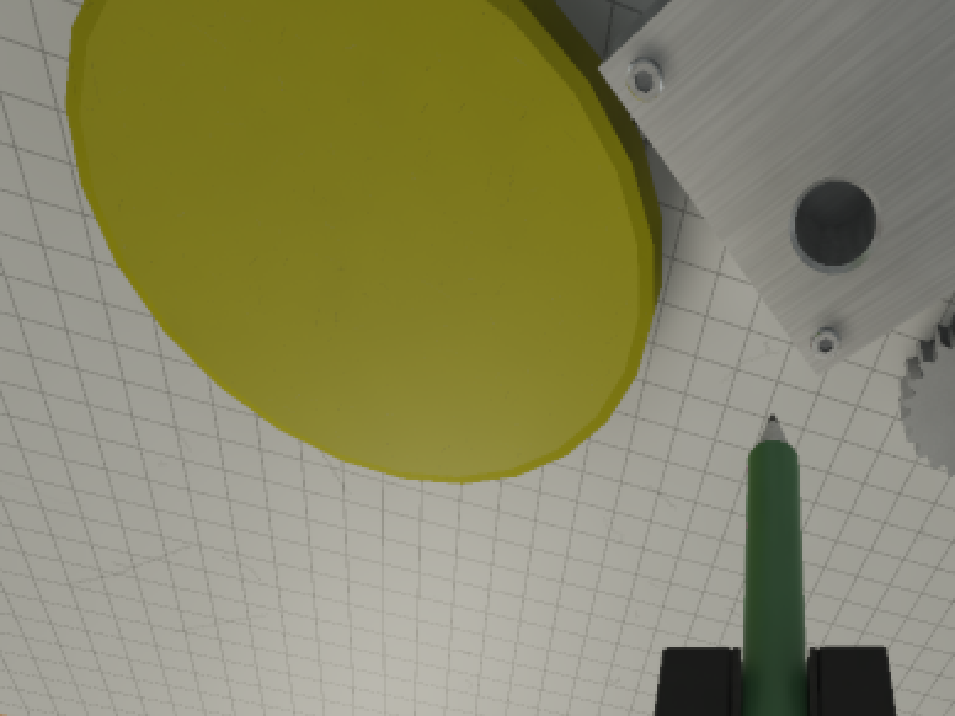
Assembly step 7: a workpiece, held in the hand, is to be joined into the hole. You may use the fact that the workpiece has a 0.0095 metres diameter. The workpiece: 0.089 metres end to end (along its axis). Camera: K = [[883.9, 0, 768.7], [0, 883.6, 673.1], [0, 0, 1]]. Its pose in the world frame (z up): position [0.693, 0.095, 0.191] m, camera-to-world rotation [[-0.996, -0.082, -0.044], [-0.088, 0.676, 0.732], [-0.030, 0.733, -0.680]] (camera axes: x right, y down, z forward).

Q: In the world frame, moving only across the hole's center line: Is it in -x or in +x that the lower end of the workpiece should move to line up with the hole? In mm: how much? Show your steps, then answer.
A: Move right ≈ 11.4 mm, along [-0.99, -0.11, 0.00]
Move away from the camera ≈ -28.0 mm, along [-0.11, 0.99, 0.00]
x: 11.4 × -0.99 + -28.0 × -0.11 = -8.2 mm
So: -x, 8.2 mm
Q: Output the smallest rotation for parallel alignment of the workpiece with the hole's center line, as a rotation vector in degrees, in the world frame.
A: [3, 2, 0]
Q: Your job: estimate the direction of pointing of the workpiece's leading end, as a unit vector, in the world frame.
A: [0.04, -0.05, -1.00]
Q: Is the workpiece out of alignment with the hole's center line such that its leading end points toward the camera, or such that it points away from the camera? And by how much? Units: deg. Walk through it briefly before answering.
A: Leading end at x=772, y=416
50 mm back along its center line: x=774, y=601
If it were straight, that would be at x=763, y=589
The difference has a component of 12.3 px away from the camera
At about 4.8 px/mm, that's 12.3 / 4.8 = 2.6 mm
Its back end leans asin(2.6 / 50) = 3° that way, so its leading end points toward the camera
So: toward, 3°
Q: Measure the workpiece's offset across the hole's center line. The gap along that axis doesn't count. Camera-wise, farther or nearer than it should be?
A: Farther
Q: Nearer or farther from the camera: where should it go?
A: nearer
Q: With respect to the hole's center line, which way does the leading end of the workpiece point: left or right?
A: left
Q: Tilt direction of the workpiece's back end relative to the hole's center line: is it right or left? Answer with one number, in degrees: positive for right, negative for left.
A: 2
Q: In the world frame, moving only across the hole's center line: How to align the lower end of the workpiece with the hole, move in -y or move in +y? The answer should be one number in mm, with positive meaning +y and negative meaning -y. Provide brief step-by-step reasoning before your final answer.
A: Move right ≈ 11.4 mm, along [-0.99, -0.11, 0.00]
Move away from the camera ≈ -28.0 mm, along [-0.11, 0.99, 0.00]
y: 11.4 × -0.11 + -28.0 × 0.99 = -29.0 mm
So: -29.0
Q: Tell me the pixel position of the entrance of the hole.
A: x=835, y=227
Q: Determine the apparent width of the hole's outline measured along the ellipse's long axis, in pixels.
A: 87 px
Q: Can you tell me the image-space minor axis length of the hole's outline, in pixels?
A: 81 px
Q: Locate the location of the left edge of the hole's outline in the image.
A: x=794, y=227
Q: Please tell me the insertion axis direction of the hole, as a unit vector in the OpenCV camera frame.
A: [0.03, -0.73, 0.68]
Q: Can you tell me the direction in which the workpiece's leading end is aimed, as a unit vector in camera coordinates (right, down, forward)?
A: [0.00, -0.77, 0.64]
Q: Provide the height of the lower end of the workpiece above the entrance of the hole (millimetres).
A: 17.8 mm
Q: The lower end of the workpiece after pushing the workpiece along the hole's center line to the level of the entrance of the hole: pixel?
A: x=775, y=370
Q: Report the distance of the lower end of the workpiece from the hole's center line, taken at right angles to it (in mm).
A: 30.2 mm
